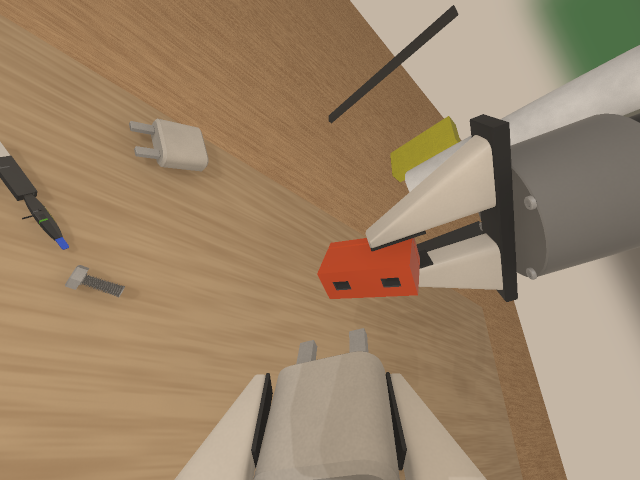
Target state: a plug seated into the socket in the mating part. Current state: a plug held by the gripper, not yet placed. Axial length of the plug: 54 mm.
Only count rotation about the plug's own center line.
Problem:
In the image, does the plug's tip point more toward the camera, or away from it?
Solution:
away
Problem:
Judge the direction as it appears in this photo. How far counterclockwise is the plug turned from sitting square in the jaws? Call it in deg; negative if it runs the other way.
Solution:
21
